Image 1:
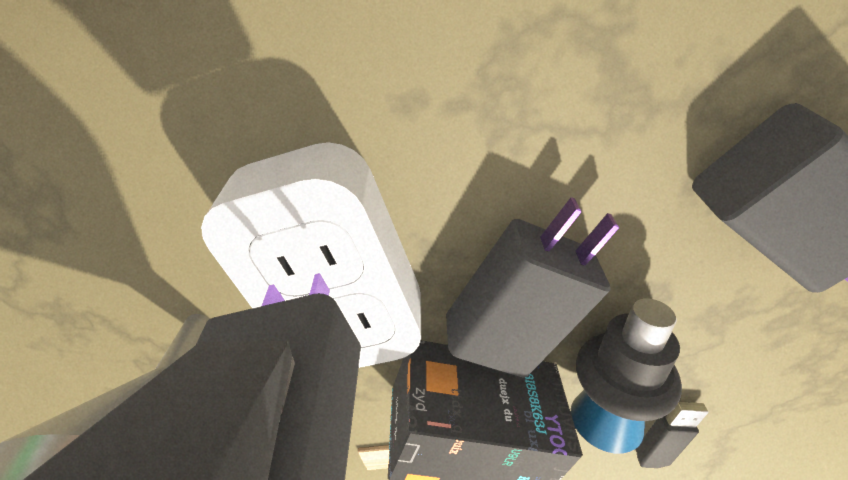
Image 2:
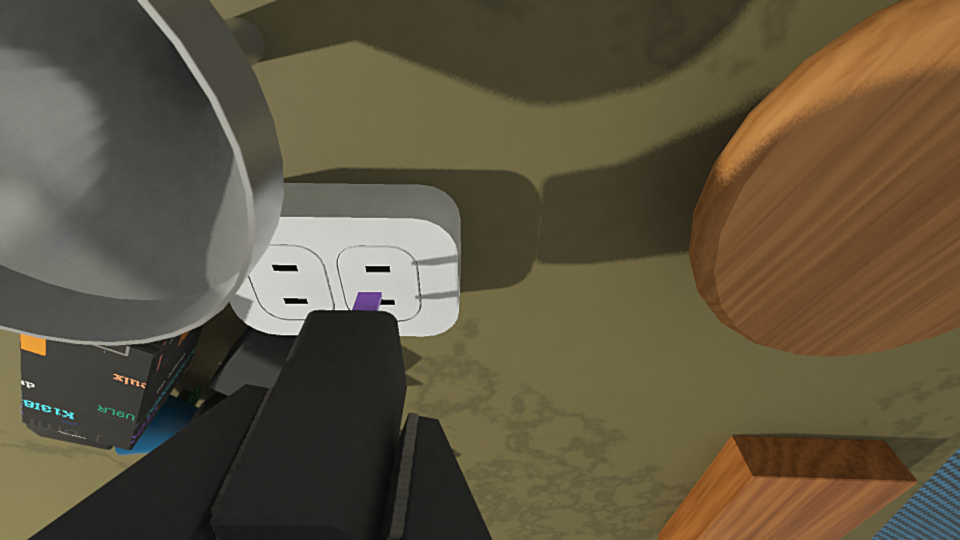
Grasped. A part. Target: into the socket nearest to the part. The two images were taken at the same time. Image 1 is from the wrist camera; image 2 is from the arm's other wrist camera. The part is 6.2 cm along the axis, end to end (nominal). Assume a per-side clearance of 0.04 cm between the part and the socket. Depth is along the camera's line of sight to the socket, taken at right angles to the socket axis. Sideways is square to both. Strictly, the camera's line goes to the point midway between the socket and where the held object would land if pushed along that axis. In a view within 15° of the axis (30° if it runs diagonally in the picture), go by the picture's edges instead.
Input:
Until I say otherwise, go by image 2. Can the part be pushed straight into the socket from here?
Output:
Yes. It's lined up and straight, so push it straight in.

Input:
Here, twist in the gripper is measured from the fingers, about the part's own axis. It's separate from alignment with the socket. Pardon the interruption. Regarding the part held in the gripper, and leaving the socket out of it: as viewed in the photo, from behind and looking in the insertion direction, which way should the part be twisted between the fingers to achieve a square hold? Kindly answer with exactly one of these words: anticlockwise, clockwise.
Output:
clockwise

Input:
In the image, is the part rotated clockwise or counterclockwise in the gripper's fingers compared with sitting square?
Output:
counterclockwise
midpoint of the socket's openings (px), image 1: (306, 260)
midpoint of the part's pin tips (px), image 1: (299, 286)
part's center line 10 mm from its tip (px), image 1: (291, 315)
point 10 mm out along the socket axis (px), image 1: (299, 285)
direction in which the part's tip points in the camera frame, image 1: [0.00, -0.61, 0.79]
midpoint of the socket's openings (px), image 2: (380, 286)
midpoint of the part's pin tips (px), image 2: (373, 310)
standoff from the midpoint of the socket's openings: 10.5 mm
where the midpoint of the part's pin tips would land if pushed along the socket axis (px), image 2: (380, 286)
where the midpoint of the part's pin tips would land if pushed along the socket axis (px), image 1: (307, 260)
